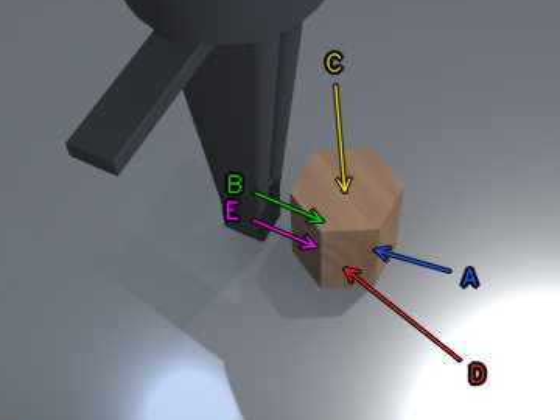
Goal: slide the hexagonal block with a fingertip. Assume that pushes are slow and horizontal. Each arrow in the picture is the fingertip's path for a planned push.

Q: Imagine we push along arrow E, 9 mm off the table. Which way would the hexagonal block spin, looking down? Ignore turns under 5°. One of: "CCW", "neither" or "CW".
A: CCW
